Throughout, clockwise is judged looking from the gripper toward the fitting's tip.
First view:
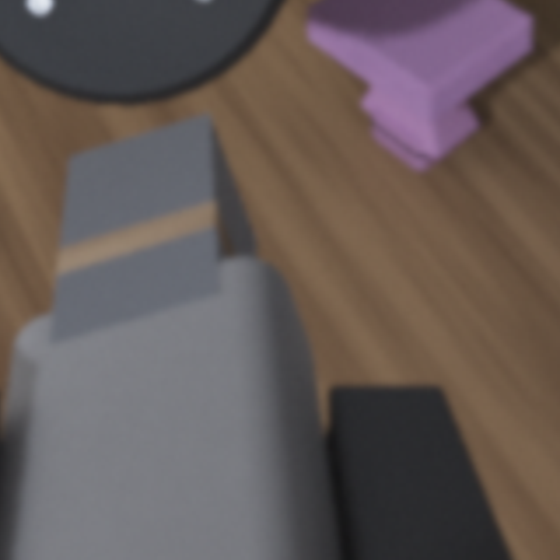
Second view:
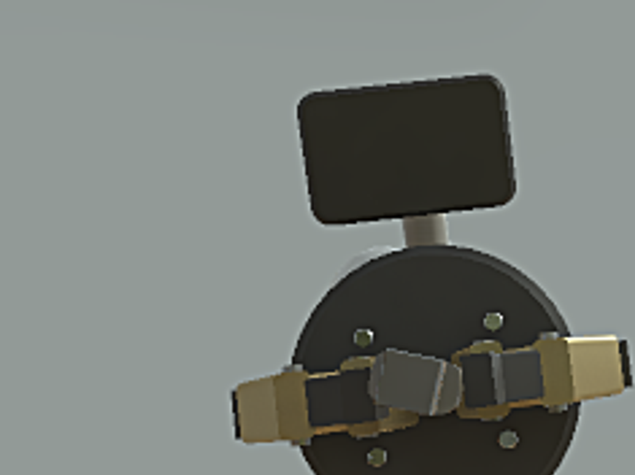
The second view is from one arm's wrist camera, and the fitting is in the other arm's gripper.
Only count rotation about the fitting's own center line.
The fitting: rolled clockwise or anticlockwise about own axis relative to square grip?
Anticlockwise
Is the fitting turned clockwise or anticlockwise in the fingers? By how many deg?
Anticlockwise, 19 deg
